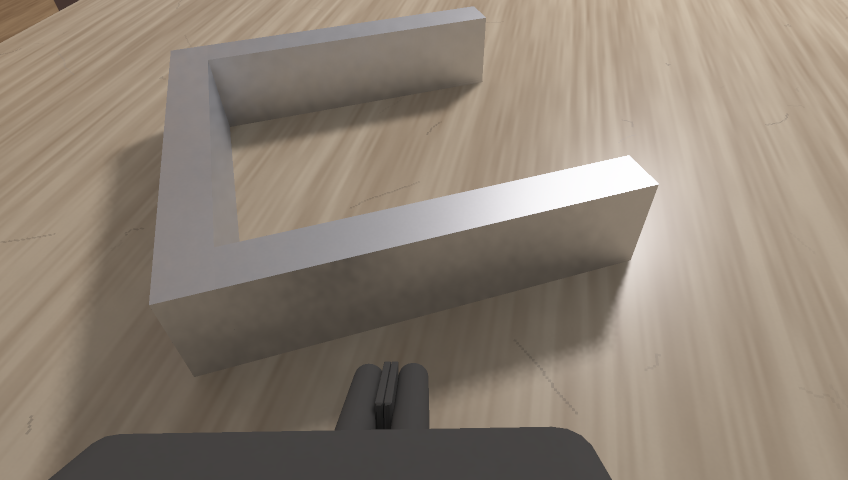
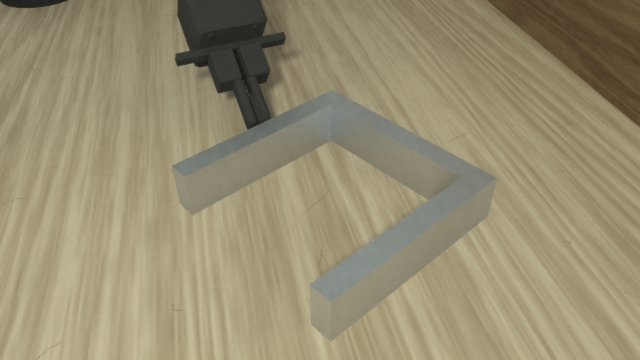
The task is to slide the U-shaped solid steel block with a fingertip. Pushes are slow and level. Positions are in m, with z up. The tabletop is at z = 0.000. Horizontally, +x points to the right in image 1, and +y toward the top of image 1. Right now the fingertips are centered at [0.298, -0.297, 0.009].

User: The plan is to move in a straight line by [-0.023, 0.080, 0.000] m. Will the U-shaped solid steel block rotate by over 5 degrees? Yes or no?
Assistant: No

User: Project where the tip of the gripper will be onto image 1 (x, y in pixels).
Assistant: [336, 186]

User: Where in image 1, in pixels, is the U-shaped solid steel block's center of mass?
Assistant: [324, 151]
